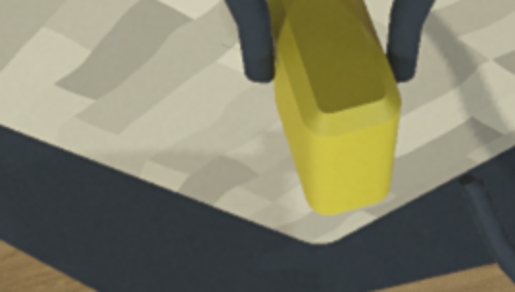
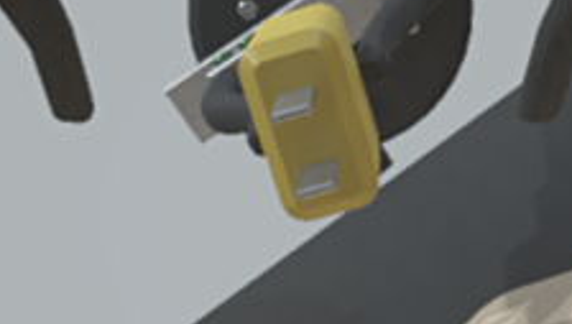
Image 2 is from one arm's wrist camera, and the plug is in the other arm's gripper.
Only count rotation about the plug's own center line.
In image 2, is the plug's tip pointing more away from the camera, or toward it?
toward

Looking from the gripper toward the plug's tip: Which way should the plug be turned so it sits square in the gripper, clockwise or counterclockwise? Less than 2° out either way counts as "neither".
clockwise

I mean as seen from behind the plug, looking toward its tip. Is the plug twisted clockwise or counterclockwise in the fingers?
counterclockwise
